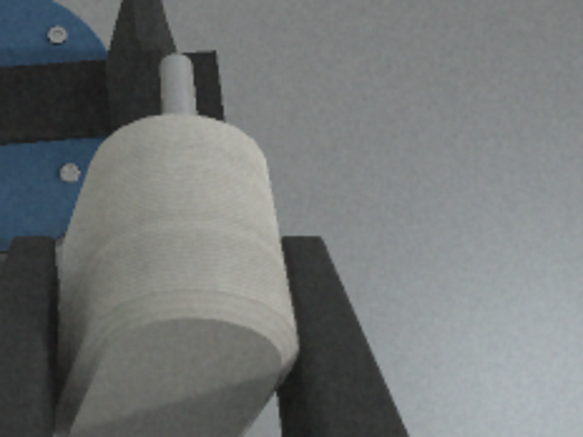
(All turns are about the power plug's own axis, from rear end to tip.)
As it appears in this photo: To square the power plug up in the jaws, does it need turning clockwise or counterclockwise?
counterclockwise
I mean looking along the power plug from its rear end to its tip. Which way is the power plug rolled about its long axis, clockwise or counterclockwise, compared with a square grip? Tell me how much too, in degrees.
15° clockwise
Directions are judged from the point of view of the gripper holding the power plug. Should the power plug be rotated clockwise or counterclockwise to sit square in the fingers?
counterclockwise
